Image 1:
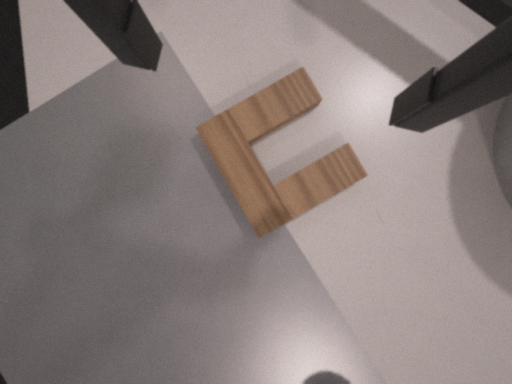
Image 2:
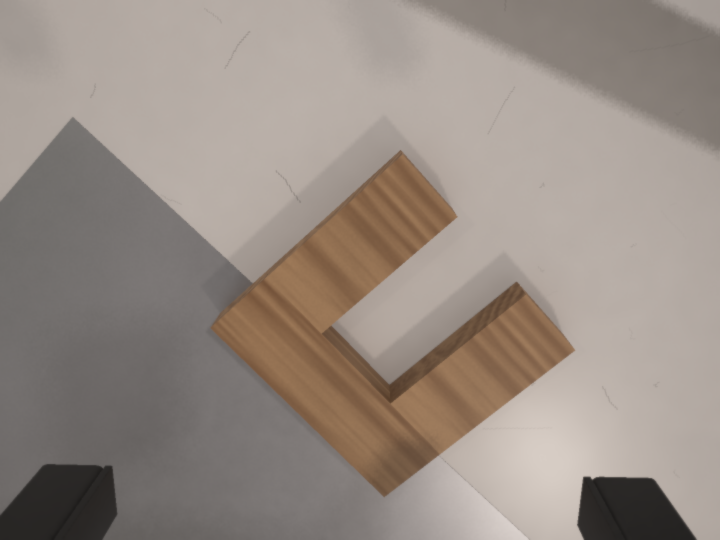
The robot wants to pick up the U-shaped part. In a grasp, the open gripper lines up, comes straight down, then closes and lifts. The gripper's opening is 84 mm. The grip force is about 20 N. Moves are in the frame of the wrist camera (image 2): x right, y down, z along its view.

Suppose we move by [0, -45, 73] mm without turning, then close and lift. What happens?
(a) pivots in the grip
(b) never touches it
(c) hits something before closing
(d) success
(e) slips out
b

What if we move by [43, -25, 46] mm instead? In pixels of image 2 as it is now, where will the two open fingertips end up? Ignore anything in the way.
[353, 328] and [690, 335]
